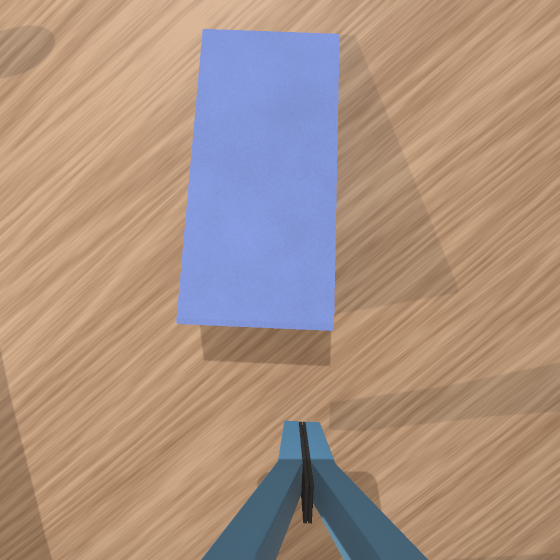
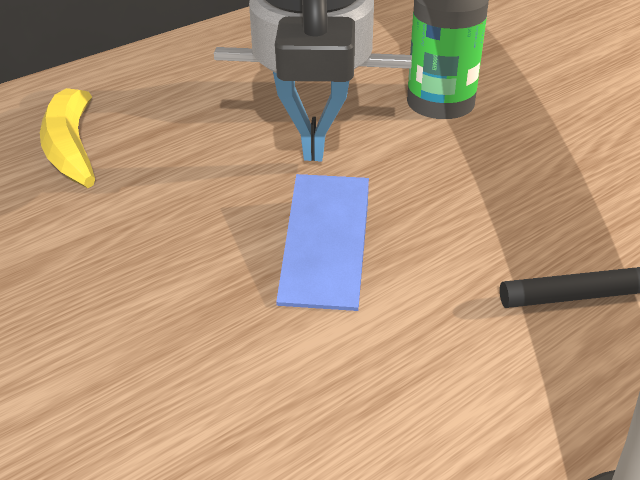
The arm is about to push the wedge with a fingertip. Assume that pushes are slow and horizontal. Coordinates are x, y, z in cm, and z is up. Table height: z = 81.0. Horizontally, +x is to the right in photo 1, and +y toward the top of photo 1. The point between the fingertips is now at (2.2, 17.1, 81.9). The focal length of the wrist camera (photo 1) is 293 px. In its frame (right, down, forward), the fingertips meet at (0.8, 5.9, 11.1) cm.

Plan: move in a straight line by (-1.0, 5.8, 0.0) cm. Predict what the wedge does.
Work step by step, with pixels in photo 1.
The push goes from (301, 435) to (275, 282).
In photo 1, it goes mostly up.
The center of mass is at (263, 212).
The push's line passes through the center of mass.
Pushing up, through the center of mass, slides it with almost no turn.
Answer: It slides along with almost no turn.
